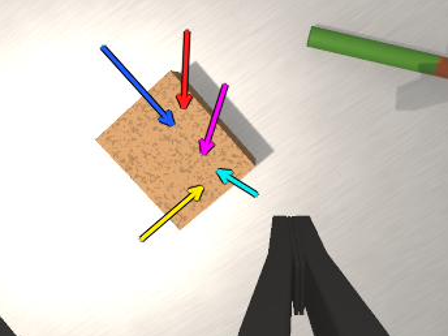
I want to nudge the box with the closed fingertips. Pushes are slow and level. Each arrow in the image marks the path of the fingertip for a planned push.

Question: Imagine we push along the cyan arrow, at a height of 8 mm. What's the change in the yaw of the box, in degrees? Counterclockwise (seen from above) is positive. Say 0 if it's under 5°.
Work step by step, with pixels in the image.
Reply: The push goes from (255, 194) to (219, 171).
In the image, it goes mostly left.
The center of mass is at (179, 149).
The push's line passes through the center of mass.
Pushing left, through the center of mass, slides it with almost no turn.
Answer: 0
